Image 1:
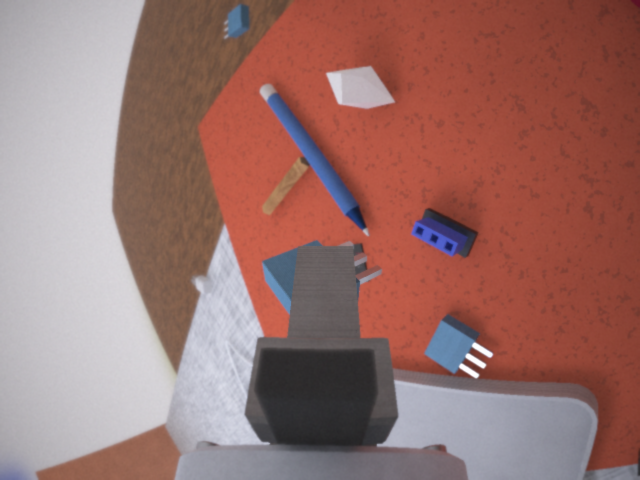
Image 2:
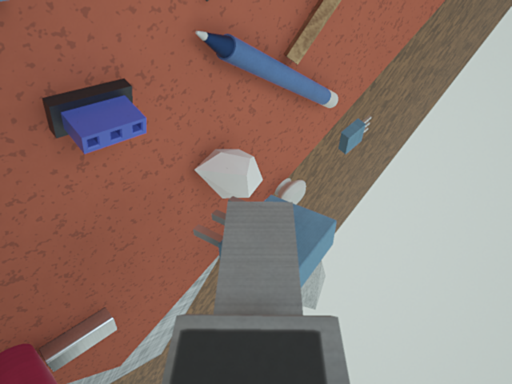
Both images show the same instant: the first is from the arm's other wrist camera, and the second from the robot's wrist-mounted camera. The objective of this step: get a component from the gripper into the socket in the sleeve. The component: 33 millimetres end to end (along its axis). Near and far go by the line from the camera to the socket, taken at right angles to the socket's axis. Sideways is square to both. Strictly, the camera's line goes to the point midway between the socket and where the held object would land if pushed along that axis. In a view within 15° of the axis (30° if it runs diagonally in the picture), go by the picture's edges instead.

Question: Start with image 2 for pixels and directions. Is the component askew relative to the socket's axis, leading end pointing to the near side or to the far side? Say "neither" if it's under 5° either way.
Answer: Far side

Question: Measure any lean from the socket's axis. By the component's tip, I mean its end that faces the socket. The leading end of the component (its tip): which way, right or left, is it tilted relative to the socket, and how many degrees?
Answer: Left, 19°

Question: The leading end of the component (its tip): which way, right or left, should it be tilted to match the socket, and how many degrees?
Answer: Right, 19°

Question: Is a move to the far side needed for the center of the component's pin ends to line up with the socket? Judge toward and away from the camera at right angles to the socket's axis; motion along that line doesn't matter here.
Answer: No

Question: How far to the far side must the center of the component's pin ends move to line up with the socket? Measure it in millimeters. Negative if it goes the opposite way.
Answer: -2.3
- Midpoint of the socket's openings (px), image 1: [433, 238]
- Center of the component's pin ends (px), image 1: [364, 256]
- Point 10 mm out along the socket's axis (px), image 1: [424, 242]
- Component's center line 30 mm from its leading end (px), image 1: [289, 290]
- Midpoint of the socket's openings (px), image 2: [116, 135]
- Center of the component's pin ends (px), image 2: [214, 214]
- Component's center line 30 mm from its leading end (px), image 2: [303, 255]
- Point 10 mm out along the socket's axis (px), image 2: [131, 152]
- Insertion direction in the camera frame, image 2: [-0.66, -0.64, 0.40]
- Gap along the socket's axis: 45.5 mm
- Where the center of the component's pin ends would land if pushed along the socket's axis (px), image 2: [133, 127]
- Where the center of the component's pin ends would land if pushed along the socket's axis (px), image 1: [421, 234]

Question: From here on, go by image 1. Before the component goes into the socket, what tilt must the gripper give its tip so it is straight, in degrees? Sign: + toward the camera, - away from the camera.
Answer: -21°

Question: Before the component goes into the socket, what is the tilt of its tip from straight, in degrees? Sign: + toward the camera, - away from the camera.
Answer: +21°
